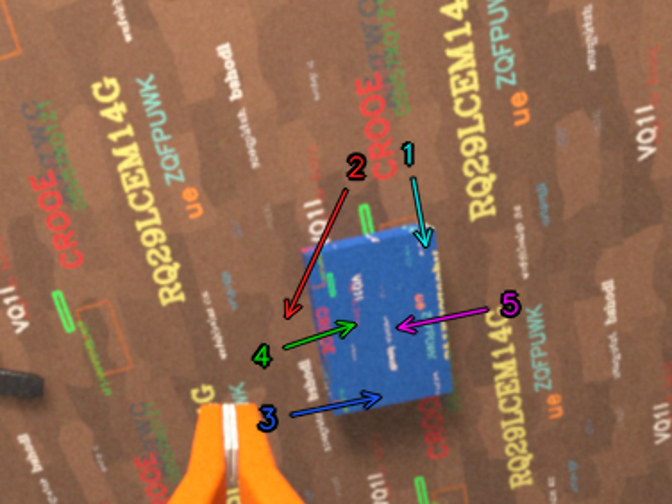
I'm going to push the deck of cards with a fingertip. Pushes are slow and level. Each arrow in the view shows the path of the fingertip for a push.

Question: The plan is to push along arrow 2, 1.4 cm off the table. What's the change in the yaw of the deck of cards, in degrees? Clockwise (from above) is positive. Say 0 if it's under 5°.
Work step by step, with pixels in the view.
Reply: The push goes from (345, 190) to (287, 316).
In the view, it goes mostly down.
The center of mass is at (377, 320).
The push's line passes left of the center of mass.
Pushing down, left of the center of mass, turns it counterclockwise.
Answer: -34
